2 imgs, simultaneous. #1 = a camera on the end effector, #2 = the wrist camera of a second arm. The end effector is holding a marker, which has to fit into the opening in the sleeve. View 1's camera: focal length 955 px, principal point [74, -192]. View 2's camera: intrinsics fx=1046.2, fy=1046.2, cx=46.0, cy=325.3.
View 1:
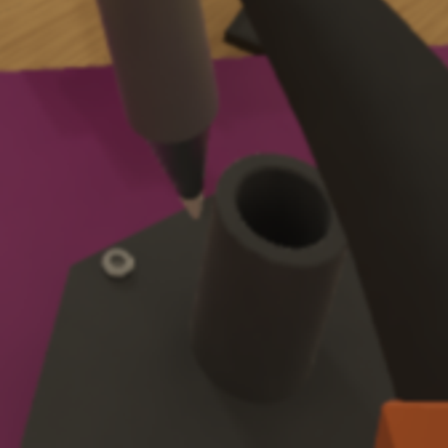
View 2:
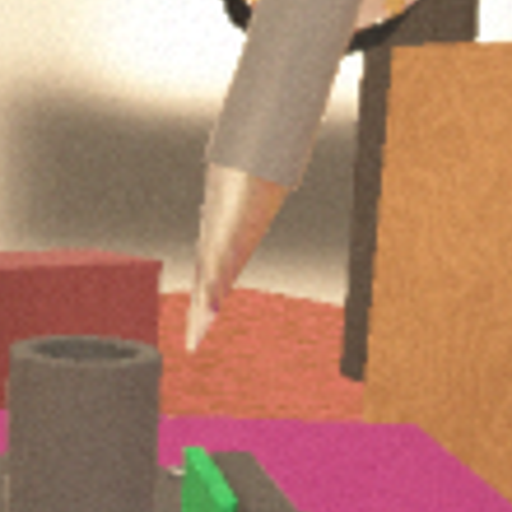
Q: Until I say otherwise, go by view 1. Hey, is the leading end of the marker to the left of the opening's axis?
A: yes

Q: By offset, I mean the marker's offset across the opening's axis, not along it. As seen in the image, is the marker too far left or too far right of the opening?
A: Too far left

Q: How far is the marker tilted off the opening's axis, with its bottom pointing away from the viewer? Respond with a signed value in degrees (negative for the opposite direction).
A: 9

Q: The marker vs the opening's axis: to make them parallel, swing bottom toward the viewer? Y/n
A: yes

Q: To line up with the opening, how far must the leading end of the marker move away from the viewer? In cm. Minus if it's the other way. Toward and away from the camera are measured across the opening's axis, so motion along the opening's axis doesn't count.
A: 0.8

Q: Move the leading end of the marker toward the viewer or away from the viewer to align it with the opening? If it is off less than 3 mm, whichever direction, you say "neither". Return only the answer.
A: away
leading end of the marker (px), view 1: [195, 214]
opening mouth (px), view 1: [284, 205]
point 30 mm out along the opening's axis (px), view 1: [314, 81]
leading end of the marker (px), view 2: [189, 349]
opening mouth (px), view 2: [85, 349]
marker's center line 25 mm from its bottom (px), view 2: [240, 201]
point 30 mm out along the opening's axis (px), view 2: [92, 161]
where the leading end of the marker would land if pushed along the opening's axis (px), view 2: [189, 352]
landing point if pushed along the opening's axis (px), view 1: [195, 215]
